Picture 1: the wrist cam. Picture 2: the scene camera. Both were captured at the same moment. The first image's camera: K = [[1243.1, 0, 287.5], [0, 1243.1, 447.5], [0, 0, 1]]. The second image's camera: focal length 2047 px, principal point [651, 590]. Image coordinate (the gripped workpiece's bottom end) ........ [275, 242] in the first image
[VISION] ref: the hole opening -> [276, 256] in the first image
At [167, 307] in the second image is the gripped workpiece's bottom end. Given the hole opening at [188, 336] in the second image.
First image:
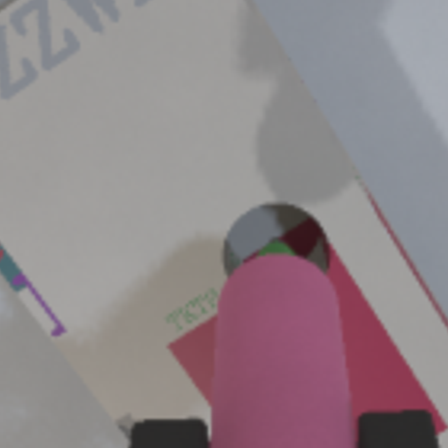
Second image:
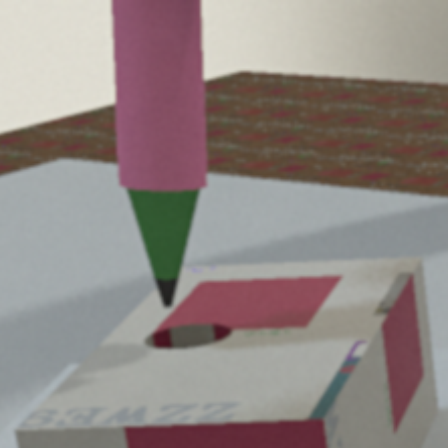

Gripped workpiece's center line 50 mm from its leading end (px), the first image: [281, 392]
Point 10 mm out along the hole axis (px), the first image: [278, 272]
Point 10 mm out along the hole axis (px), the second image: [181, 291]
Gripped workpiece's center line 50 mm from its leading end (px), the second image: [158, 64]
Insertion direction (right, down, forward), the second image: [0.06, 0.91, 0.41]
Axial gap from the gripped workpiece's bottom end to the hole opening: 0.78 cm
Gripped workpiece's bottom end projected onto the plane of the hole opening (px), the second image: [173, 342]
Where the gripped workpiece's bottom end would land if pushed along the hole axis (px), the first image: [274, 230]
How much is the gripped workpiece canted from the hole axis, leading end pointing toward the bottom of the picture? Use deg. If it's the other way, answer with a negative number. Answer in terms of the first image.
-8
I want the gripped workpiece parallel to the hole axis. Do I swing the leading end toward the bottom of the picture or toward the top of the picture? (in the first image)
Down
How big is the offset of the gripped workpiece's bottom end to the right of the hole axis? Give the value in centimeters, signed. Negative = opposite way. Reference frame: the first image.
-0.04
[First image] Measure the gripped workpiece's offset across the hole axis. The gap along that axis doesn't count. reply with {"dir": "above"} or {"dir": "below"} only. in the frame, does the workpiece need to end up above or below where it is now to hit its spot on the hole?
{"dir": "below"}
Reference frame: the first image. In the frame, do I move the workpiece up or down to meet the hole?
down
